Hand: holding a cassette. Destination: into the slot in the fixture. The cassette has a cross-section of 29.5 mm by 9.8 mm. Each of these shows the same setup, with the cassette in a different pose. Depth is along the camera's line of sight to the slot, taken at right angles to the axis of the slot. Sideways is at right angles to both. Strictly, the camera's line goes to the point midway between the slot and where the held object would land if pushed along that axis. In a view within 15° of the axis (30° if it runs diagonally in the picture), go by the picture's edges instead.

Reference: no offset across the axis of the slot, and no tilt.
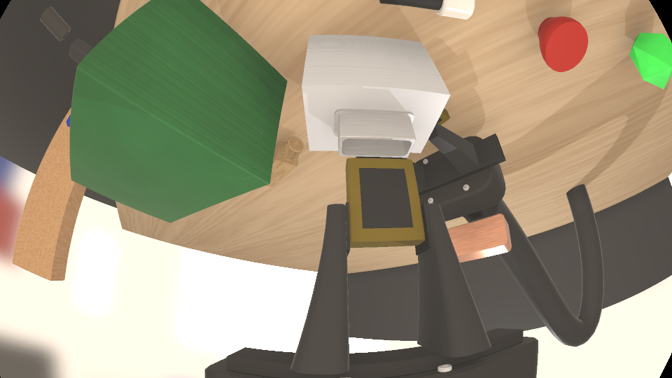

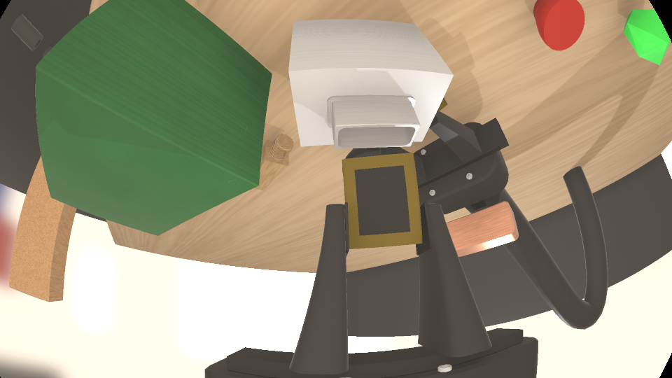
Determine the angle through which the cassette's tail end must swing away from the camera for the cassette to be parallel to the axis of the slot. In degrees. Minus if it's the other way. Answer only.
-17
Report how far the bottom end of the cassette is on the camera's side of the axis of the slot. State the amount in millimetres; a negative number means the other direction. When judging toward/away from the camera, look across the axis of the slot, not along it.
-5.5
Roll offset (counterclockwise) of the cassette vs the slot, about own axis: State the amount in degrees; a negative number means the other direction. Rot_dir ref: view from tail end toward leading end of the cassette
12
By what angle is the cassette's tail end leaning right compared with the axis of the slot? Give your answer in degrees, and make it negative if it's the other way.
-6
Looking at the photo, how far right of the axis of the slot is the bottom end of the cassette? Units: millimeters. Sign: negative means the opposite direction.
-1.7
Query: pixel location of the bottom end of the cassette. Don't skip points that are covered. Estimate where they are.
(377, 158)

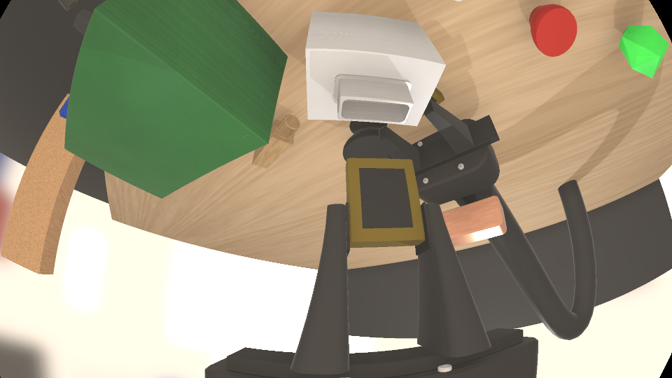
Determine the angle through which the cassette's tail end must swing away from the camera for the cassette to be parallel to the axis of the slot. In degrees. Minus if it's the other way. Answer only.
0
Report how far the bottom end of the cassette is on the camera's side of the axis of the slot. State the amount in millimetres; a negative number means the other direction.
-8.0
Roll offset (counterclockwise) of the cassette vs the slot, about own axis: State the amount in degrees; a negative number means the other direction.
3
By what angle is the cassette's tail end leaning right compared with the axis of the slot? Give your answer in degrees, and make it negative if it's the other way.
0
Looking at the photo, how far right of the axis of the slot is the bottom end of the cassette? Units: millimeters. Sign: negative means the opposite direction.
-2.1
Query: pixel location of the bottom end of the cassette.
(378, 164)

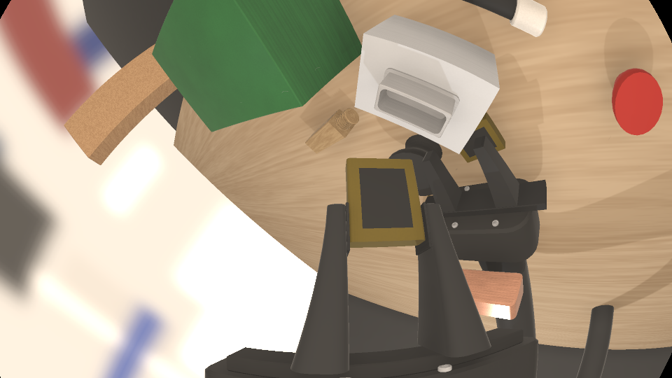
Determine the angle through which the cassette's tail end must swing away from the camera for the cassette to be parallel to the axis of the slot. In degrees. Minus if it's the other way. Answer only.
-1
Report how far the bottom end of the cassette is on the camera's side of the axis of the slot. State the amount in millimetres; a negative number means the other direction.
-16.4
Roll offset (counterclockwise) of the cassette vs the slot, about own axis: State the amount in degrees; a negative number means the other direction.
0
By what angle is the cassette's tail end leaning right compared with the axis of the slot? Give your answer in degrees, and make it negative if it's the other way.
30
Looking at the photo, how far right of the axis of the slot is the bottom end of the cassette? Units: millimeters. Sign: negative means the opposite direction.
-1.6
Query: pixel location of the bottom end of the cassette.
(378, 164)

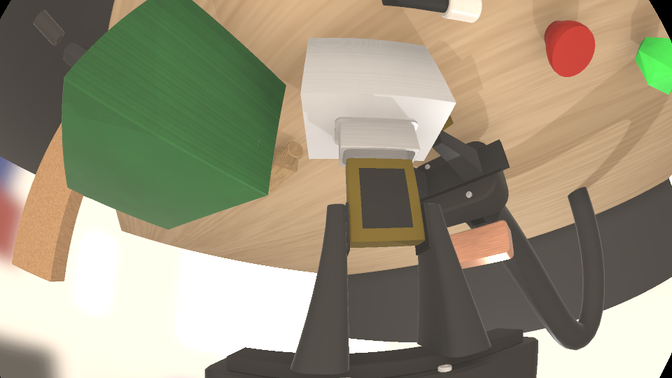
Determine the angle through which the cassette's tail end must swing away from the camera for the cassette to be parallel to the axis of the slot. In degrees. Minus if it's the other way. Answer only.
0
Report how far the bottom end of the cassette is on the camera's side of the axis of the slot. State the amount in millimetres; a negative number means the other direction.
-1.1
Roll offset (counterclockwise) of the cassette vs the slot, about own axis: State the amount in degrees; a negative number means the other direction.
0
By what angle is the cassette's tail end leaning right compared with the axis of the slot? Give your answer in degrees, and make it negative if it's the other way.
0
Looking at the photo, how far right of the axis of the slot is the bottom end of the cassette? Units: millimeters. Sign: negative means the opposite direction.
-0.5
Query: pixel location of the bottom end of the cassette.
(378, 164)

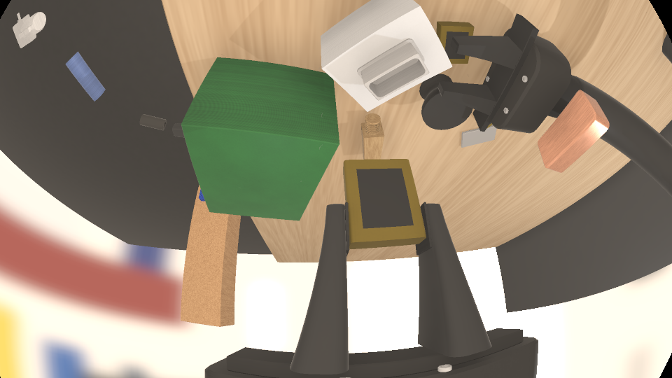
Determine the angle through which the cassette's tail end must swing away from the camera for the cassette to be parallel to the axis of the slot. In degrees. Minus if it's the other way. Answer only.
0
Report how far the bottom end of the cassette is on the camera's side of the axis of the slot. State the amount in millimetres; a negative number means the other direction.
-6.1
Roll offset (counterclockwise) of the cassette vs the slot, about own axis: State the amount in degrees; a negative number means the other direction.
-41
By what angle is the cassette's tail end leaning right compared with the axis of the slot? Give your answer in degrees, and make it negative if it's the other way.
0
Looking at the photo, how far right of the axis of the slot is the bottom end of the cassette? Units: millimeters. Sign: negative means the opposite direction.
-22.5
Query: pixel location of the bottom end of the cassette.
(375, 165)

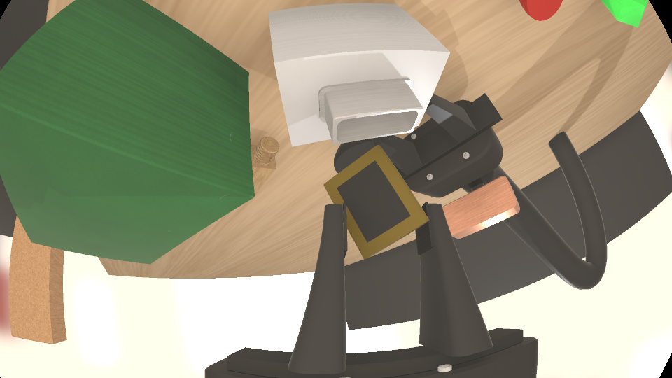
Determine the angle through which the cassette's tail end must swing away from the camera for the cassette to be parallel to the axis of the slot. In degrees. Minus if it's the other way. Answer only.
-6
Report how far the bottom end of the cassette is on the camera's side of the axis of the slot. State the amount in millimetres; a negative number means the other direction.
-16.0
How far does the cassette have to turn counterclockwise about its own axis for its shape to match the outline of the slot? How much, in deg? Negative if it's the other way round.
-31
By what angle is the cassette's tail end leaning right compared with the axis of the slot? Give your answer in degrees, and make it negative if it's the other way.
12
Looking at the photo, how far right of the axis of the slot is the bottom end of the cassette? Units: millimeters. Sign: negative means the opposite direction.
-15.5
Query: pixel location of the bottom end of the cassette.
(353, 167)

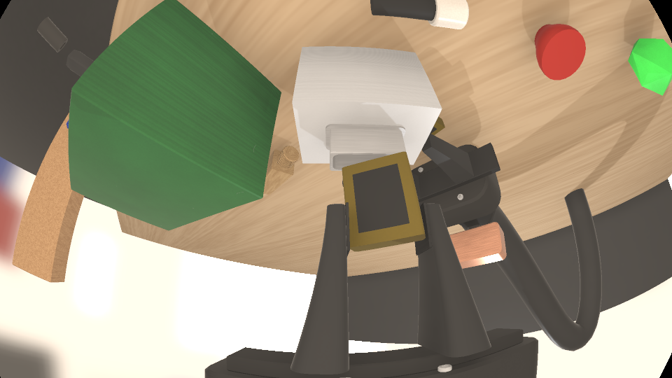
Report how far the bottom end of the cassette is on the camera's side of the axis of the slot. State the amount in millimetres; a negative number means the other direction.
4.0
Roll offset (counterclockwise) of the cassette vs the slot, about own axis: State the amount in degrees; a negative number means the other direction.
24
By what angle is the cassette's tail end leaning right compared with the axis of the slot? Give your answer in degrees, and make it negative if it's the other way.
3
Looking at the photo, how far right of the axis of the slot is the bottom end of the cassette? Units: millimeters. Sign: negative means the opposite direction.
3.6
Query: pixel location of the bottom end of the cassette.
(375, 164)
